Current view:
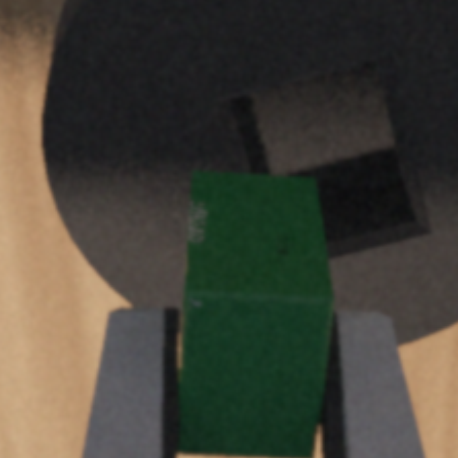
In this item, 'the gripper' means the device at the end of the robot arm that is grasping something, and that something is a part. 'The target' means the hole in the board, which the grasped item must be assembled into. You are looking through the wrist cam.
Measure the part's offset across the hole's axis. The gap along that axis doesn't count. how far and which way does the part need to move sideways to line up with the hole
10 mm right
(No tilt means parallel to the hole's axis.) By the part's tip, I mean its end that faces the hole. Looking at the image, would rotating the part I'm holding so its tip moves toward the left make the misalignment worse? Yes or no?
No
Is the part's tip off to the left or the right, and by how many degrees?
The right, 2°
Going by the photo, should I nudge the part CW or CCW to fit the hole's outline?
Nudge it 19° CCW.
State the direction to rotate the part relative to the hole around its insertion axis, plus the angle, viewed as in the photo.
counterclockwise, 19°
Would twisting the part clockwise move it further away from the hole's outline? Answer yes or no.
Yes
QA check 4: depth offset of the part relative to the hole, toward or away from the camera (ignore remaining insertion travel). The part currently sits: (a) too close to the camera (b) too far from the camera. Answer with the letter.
a
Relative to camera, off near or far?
Near
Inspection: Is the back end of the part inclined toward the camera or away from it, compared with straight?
The back end is inclined 6° toward the camera.
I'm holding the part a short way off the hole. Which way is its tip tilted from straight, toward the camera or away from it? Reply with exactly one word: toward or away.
away
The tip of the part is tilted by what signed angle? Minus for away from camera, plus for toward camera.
-6°
